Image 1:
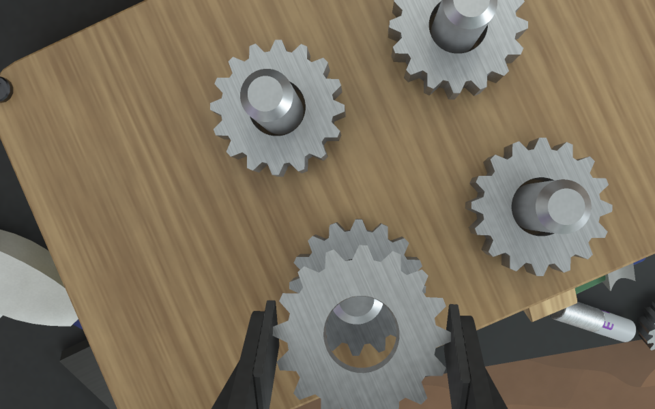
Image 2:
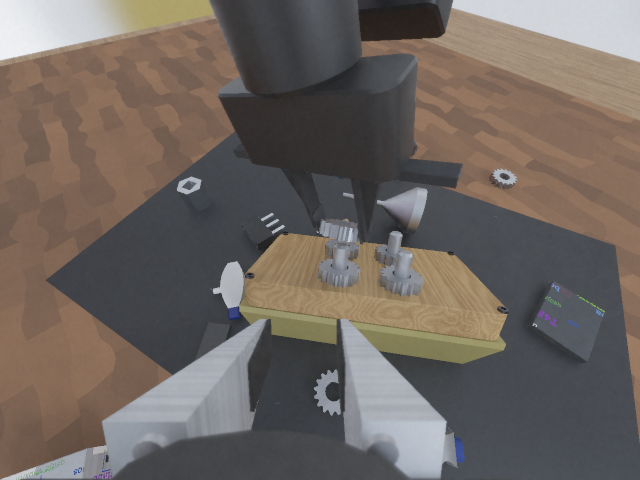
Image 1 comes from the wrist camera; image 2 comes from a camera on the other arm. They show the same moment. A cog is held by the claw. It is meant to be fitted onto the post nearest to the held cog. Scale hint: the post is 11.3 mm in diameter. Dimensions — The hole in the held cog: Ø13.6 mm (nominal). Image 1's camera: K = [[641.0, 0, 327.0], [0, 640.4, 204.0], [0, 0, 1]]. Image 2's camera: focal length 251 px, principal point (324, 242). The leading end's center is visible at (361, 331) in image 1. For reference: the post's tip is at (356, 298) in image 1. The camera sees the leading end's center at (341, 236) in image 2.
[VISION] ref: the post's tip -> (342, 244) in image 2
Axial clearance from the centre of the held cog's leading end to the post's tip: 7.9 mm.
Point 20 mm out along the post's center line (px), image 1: (355, 315)
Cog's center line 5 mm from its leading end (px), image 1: (361, 332)
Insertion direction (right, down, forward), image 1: [0.06, 0.00, 1.00]
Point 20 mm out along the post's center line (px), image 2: (345, 217)
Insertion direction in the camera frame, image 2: [-0.09, 0.93, 0.35]
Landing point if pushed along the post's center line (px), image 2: (340, 246)
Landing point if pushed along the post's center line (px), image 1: (361, 324)
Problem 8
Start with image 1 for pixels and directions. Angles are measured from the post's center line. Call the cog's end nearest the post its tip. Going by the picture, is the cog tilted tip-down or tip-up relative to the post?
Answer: tip-down
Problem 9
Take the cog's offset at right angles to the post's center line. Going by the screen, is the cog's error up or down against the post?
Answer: The error is down on the screen.
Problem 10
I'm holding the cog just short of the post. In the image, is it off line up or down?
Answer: down
